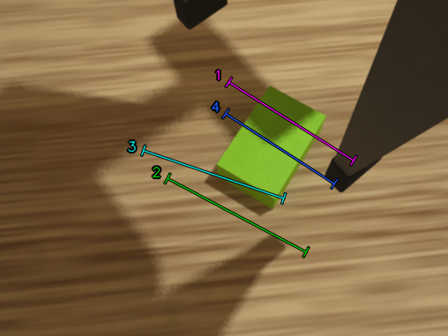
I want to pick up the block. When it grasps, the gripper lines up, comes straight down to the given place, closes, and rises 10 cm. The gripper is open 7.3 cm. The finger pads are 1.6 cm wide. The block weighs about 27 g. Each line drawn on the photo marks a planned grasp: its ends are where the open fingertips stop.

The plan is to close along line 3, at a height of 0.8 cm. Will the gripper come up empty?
Yes
